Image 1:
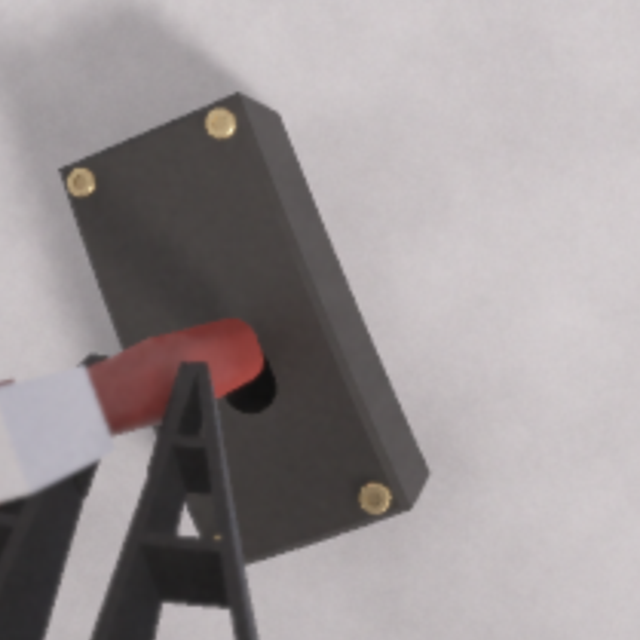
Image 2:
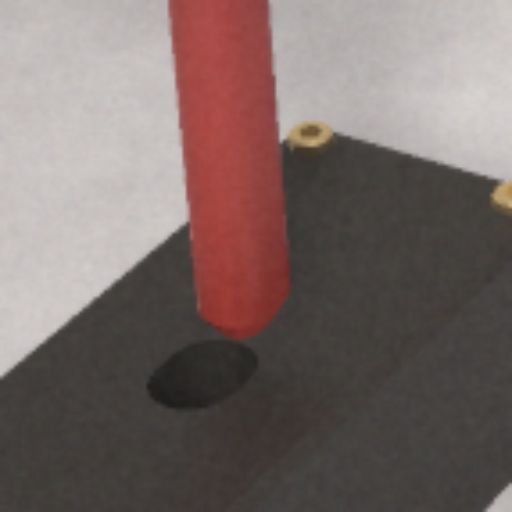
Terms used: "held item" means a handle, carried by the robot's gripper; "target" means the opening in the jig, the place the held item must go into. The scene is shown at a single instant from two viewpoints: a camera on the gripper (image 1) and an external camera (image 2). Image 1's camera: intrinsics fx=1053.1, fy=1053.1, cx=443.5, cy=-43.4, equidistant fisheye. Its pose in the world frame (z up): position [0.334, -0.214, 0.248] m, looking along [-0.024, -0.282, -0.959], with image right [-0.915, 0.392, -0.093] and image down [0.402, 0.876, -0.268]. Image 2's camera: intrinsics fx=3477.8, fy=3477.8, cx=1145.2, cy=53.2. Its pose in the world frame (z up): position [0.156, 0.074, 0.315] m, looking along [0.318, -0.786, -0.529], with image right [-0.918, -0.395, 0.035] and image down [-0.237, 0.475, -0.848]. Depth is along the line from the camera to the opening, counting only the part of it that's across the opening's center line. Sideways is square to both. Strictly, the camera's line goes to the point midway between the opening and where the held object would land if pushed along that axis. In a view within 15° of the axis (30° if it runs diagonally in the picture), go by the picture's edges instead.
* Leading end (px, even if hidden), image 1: (240, 348)
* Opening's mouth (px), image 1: (245, 378)
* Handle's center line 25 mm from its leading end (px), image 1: (208, 361)
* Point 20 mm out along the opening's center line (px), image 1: (216, 390)
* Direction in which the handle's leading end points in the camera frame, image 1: [0.03, 0.27, 0.96]
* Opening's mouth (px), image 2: (202, 374)
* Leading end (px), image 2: (246, 320)
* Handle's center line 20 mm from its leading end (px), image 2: (235, 197)
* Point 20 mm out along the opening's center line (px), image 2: (185, 247)
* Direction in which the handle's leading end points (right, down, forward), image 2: [-0.08, 0.82, 0.56]
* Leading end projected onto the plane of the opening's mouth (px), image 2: (250, 355)
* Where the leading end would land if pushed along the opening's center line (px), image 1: (247, 346)

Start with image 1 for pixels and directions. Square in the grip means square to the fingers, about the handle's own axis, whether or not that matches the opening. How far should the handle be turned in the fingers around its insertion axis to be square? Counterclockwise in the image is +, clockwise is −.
-21°

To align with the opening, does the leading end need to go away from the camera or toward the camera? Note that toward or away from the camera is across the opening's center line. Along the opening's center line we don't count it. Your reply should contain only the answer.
Away

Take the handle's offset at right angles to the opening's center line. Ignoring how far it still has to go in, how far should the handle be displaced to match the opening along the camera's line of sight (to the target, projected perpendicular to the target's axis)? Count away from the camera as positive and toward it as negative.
+3 mm

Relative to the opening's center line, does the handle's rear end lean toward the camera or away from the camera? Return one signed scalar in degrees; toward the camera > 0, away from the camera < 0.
3

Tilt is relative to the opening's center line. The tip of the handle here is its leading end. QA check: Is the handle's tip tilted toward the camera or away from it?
The tip is tilted 3° away from the camera.

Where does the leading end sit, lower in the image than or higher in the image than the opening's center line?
Higher

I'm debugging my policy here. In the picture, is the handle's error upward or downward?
Upward

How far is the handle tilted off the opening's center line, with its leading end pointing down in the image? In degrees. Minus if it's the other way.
-1
